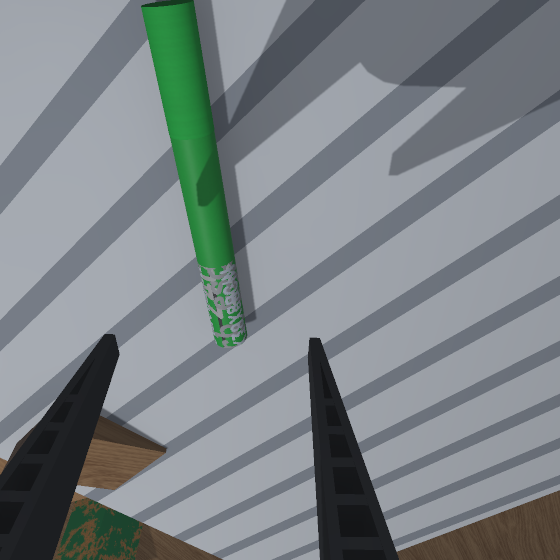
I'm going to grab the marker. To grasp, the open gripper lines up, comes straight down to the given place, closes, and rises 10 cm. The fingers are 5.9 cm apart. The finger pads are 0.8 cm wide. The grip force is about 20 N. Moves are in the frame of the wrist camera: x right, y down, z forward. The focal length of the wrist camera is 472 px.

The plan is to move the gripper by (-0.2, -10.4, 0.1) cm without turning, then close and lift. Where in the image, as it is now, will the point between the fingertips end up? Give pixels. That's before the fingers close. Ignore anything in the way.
(206, 10)

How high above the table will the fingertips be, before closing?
0.7 cm

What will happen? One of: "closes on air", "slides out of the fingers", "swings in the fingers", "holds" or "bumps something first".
holds

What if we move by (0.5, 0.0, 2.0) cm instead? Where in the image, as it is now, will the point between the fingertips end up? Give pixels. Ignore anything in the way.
(235, 337)

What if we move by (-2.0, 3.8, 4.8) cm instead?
(181, 422)

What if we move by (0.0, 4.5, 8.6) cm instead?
(238, 414)

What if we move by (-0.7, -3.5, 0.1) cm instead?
(192, 233)
